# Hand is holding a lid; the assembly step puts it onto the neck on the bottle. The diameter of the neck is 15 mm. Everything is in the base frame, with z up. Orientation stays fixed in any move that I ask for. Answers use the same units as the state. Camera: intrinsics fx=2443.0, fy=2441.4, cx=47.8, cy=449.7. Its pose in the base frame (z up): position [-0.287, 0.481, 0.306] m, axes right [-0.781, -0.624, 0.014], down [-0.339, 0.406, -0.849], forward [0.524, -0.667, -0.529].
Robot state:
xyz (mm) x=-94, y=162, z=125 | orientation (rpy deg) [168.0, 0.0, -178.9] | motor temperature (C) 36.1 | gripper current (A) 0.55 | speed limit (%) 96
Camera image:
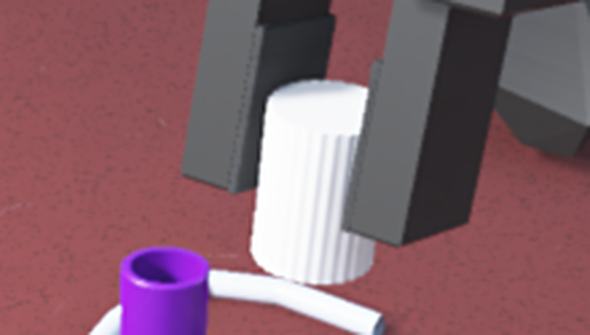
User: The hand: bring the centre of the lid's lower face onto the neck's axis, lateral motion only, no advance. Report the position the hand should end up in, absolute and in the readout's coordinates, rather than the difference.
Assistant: x=-77, y=181, z=125
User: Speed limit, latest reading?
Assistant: 96%
